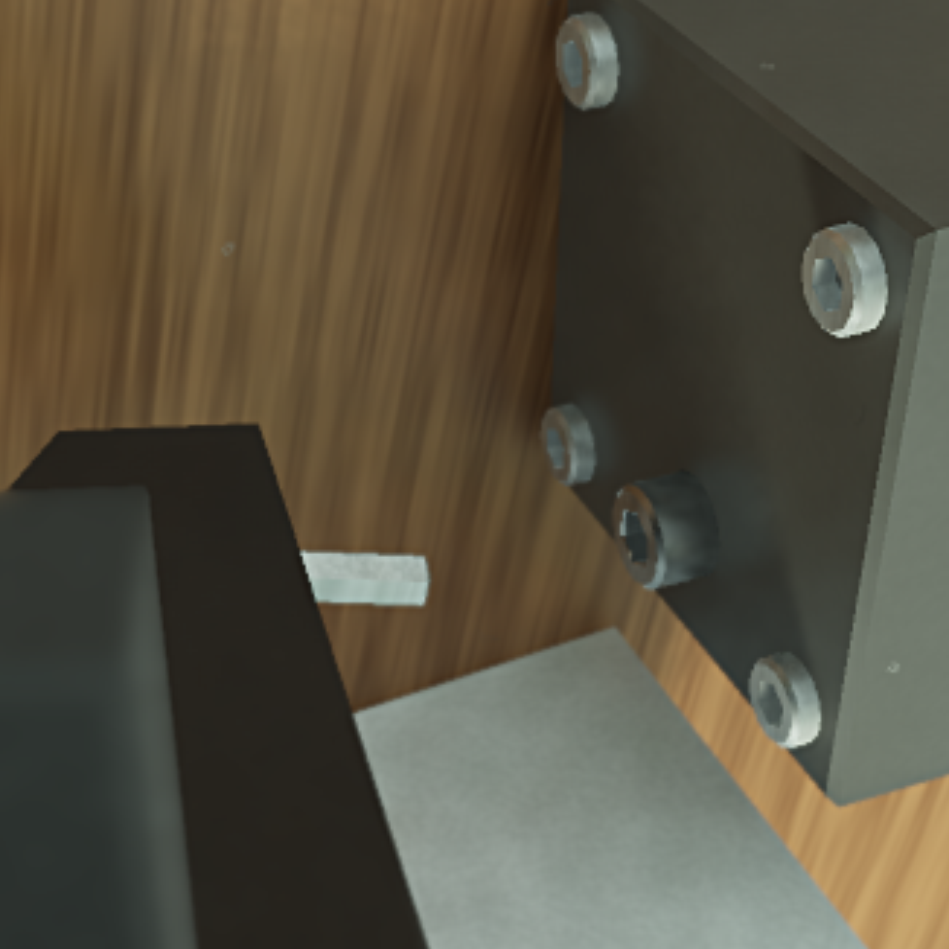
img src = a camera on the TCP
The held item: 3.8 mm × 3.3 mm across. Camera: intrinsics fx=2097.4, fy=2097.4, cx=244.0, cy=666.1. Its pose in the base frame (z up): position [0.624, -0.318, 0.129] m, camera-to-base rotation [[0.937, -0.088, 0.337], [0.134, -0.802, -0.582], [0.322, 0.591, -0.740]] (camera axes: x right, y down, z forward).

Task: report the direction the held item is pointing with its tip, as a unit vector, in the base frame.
[0.99, -0.07, 0.08]
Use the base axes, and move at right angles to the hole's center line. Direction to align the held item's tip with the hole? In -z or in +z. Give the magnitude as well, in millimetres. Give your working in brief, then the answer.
Move down in the image ≈ 0.9 mm, along [0.15, -0.75, 0.64]
Move away from the camera ≈ -1.1 mm, along [0.13, -0.63, -0.77]
z: 0.9 × 0.64 + -1.1 × -0.77 = 1.4 mm
Answer: 1.4 mm +z
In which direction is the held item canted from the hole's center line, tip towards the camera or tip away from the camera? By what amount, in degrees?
6° away
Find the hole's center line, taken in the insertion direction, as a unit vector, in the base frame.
[0.98, 0.20, 0.00]
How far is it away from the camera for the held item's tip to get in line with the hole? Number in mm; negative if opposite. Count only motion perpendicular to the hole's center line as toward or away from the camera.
-1.1
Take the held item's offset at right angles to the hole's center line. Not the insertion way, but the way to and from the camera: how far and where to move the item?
1.1 mm closer to the camera
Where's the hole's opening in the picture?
[634, 538]
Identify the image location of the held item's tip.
[420, 580]
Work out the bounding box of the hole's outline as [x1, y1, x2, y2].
[622, 512, 647, 564]
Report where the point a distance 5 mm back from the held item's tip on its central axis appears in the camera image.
[352, 577]
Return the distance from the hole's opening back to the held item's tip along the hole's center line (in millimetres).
15.5
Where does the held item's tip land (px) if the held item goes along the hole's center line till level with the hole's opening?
[625, 527]
